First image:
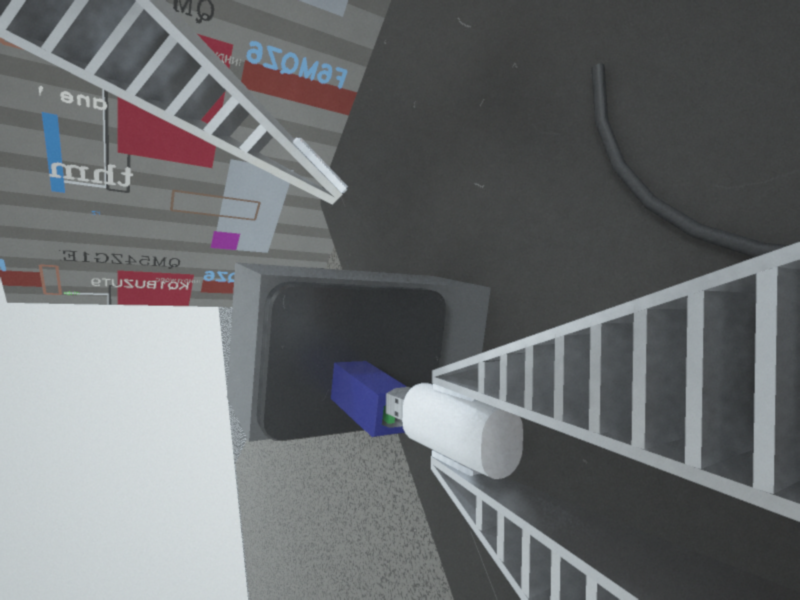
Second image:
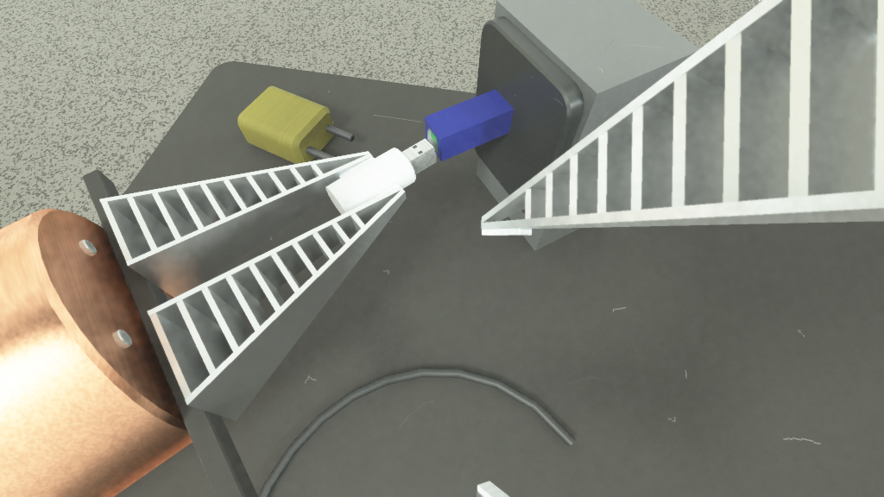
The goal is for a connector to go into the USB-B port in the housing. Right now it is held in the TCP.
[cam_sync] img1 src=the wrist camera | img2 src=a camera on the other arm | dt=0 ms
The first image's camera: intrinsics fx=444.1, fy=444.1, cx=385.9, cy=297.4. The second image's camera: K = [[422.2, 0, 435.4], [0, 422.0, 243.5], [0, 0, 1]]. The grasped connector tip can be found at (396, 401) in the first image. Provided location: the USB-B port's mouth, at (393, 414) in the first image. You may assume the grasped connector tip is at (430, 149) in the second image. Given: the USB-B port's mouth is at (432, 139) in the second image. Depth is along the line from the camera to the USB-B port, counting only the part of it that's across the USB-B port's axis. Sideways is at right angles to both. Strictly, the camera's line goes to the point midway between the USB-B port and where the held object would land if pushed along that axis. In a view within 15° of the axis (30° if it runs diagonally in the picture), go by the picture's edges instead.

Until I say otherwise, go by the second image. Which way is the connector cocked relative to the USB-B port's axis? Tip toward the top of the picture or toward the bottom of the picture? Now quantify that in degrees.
Up, 7.5°

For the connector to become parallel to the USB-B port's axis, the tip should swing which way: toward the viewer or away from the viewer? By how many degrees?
Toward, 4.7°

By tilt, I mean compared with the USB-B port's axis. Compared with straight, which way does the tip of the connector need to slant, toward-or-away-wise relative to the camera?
Toward the camera

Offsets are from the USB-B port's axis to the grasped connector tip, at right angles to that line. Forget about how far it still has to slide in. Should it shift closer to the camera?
No

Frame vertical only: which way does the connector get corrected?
Toward the top
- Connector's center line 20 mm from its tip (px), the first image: (439, 418)
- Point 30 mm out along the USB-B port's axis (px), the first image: (455, 461)
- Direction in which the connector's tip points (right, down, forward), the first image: [-0.51, -0.01, 0.86]
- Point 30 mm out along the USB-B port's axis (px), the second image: (362, 168)
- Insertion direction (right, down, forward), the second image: [0.88, -0.42, 0.23]
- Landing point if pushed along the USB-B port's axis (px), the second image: (439, 145)
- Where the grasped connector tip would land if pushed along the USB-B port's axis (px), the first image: (390, 396)

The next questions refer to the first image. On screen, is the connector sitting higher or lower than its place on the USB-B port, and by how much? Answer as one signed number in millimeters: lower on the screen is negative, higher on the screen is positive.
+3.4 mm

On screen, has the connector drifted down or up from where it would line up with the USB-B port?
Up
